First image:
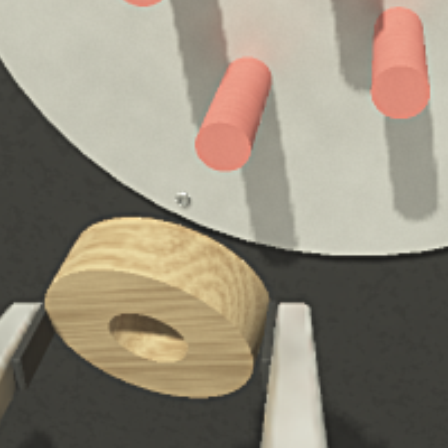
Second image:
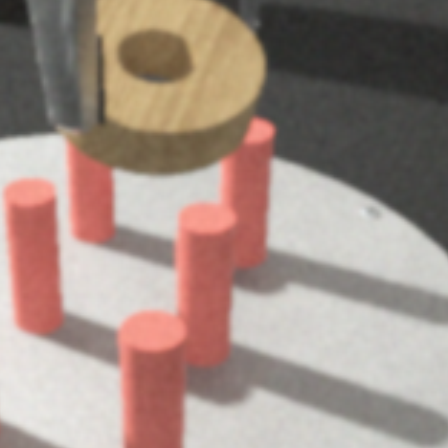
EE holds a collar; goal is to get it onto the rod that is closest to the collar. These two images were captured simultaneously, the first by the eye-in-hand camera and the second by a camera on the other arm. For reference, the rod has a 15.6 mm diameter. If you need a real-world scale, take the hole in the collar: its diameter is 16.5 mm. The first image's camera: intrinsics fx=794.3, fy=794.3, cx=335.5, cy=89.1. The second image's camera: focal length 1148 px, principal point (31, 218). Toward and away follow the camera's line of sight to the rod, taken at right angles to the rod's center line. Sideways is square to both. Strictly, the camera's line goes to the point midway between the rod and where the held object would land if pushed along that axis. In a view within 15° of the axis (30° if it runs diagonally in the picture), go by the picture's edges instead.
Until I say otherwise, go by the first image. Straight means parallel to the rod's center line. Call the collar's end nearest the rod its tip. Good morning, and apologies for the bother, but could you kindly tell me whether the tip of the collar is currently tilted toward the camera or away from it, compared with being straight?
Toward
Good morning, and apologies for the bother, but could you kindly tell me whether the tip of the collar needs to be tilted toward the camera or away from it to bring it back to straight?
Away
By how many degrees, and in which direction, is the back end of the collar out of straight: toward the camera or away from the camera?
18°, away from the camera
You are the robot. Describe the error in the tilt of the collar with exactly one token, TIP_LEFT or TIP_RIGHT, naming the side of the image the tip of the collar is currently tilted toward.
TIP_RIGHT
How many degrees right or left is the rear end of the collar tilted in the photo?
3° left.
